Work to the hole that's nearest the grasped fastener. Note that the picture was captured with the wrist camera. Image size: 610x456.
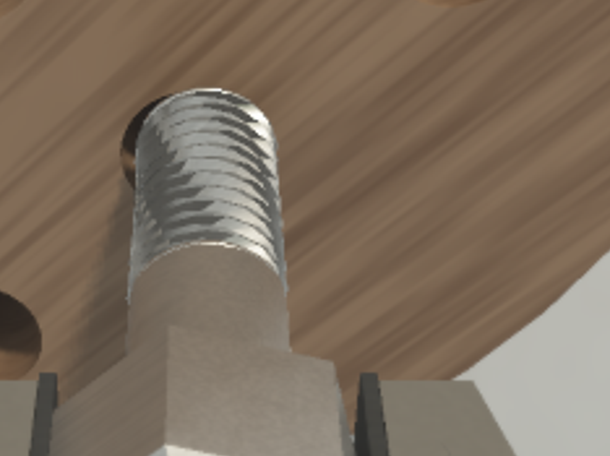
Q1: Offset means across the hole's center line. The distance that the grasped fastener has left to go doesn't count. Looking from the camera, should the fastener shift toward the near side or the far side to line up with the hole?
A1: Far side
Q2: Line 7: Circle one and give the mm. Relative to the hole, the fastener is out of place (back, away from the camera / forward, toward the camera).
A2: Forward, toward the camera, 2.1 mm
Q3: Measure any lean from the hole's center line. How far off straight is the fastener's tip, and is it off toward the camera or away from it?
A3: 2°, toward the camera
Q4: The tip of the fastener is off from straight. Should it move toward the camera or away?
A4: away
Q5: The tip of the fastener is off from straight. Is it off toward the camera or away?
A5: toward
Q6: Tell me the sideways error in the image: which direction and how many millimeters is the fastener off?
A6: Right, 1.1 mm
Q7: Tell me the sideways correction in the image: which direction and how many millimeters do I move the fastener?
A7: Left, 1.1 mm
